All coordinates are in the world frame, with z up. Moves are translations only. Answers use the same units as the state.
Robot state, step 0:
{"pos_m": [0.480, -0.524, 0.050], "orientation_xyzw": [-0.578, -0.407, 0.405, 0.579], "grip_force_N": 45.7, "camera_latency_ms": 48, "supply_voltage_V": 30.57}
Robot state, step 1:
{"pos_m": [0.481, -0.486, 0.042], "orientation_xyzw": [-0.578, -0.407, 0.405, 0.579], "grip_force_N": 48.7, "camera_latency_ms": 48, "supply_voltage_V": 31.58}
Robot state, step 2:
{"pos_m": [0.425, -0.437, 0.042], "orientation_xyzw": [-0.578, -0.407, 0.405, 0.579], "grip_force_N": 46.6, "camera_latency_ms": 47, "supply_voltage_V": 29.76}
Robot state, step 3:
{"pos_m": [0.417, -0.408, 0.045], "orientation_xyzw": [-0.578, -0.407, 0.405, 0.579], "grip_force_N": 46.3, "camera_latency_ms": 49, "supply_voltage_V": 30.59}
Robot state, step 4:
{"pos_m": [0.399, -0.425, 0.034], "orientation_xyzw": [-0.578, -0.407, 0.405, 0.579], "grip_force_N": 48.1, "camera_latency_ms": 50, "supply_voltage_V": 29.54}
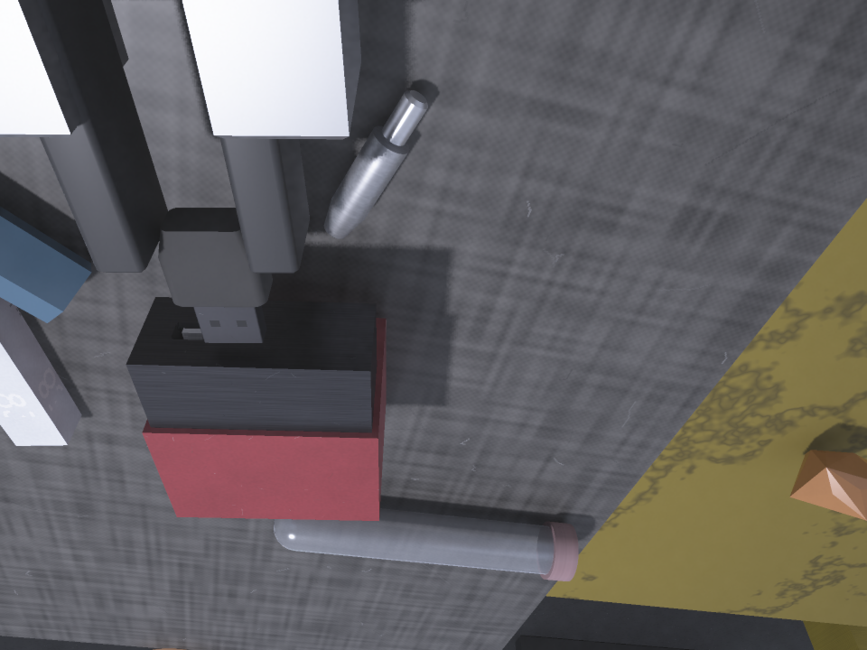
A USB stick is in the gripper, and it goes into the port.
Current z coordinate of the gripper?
0.034 m
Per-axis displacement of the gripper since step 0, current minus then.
[-0.081, 0.099, -0.016]
